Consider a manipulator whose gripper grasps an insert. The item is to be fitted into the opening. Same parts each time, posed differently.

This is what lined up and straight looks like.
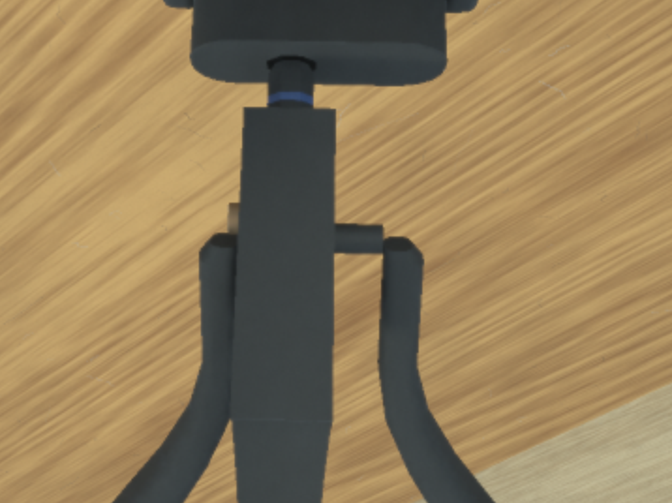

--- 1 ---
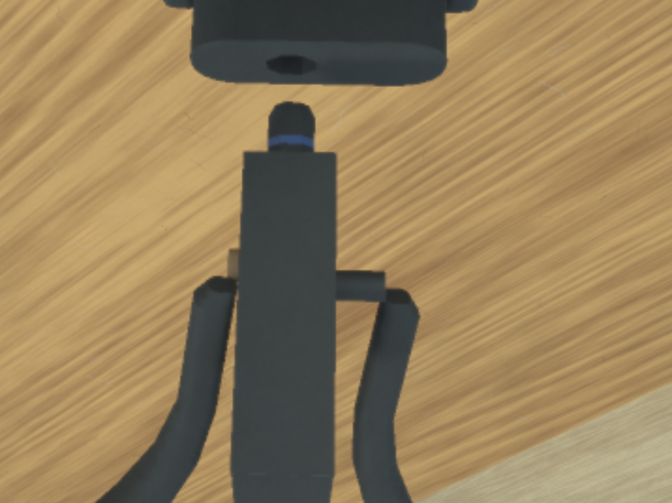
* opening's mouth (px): [291, 65]
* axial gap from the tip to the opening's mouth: 5.8 mm

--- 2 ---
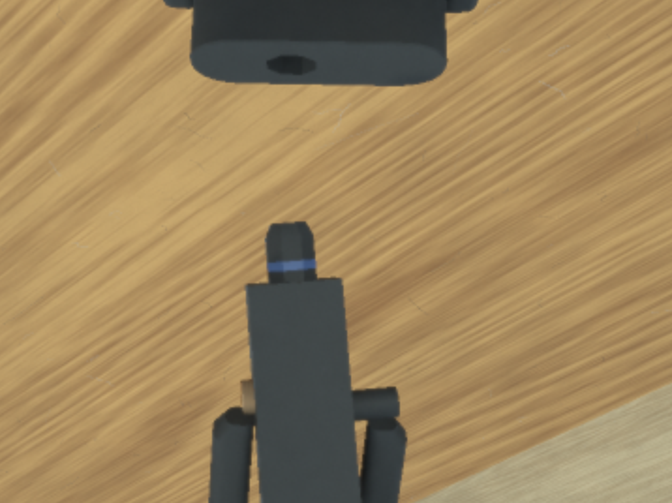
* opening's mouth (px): [291, 65]
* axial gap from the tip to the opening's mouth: 19.9 mm

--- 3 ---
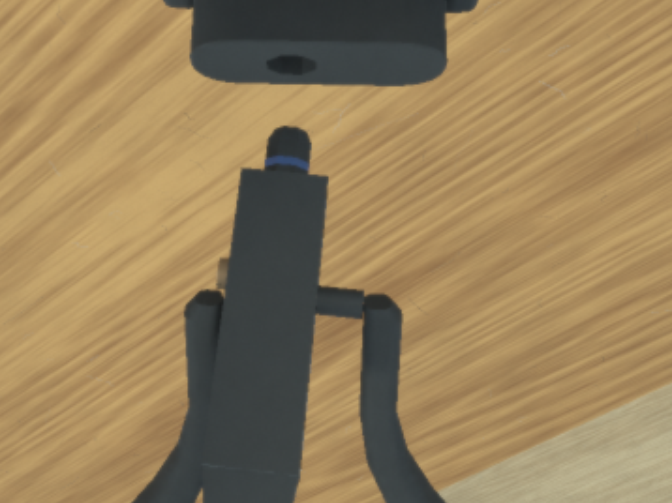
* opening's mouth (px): [291, 65]
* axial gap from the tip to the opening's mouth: 5.3 mm

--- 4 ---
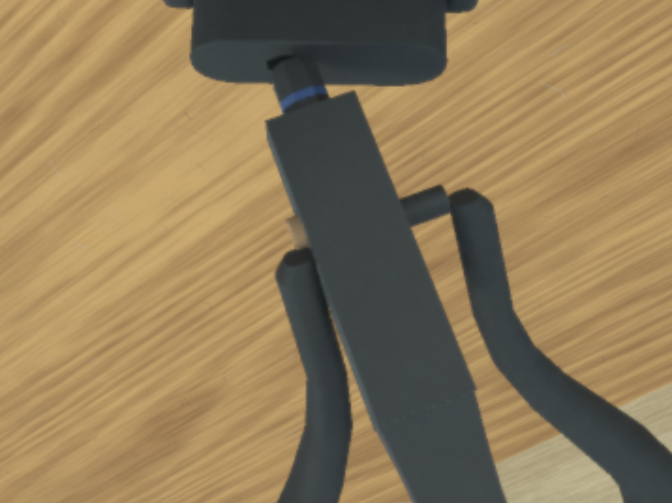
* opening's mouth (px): [291, 65]
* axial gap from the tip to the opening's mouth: 1.7 mm

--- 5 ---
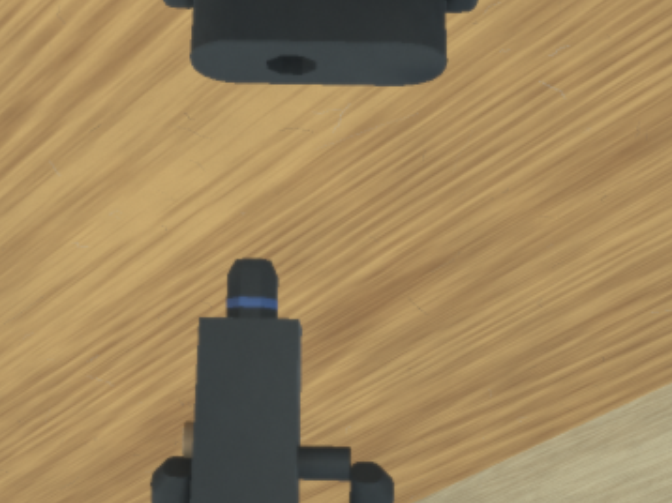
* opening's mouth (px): [291, 65]
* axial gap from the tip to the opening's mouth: 25.5 mm

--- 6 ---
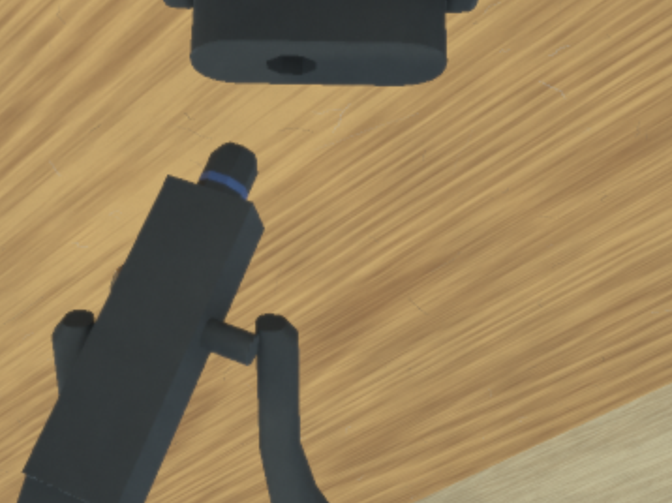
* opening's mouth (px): [291, 65]
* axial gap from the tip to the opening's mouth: 11.8 mm

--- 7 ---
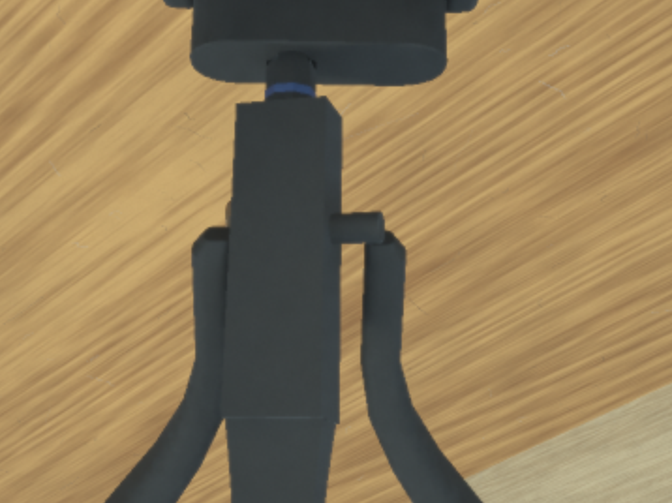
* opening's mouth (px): [291, 65]
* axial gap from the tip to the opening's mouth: 0.2 mm
